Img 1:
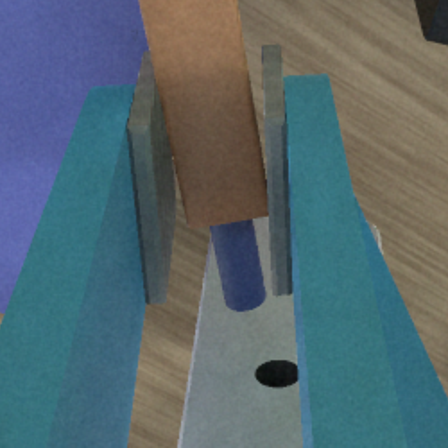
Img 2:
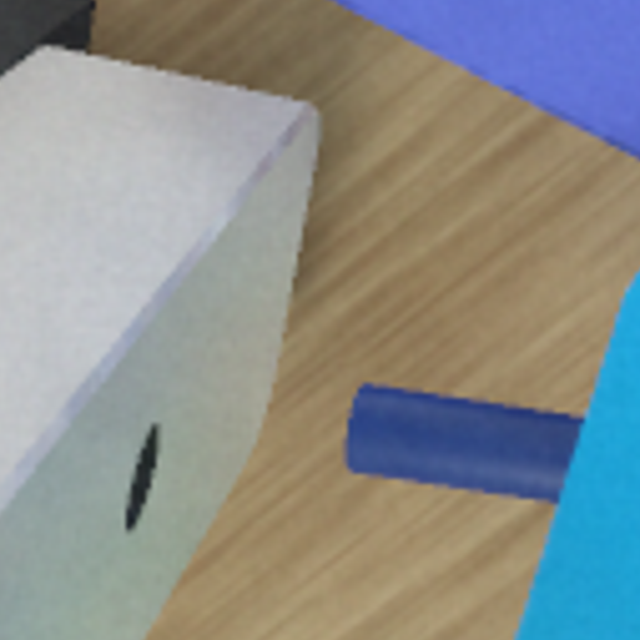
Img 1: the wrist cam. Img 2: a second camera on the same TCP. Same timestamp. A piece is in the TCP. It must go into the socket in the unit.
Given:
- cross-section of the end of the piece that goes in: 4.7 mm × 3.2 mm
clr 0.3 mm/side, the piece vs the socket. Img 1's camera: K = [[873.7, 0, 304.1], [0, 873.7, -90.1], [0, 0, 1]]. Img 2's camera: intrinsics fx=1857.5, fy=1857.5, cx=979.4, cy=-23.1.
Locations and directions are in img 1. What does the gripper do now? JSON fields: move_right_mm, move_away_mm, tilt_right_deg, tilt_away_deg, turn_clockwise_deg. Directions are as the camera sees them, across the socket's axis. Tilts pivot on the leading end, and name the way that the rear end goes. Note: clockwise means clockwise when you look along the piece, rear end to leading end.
{"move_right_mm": 3.3, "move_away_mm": -2.4, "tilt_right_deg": 6, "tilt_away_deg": 4, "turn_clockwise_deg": 7}

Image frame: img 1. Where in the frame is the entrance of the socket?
[278, 373]

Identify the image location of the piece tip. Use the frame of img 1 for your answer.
[246, 300]

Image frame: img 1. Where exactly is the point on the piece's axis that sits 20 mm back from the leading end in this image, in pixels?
[219, 162]

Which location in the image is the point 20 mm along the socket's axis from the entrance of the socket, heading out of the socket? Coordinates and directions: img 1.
[272, 233]

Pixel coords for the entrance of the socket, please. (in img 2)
[143, 477]

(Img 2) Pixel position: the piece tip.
[355, 427]

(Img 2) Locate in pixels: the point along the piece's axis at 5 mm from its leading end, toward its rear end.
[458, 443]

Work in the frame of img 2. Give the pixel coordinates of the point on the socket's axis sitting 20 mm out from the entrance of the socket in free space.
[564, 557]

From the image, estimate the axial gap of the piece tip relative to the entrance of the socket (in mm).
8.8

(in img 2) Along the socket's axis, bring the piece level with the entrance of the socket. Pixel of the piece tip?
[169, 391]

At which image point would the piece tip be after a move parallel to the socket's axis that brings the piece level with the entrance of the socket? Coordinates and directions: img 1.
[249, 358]
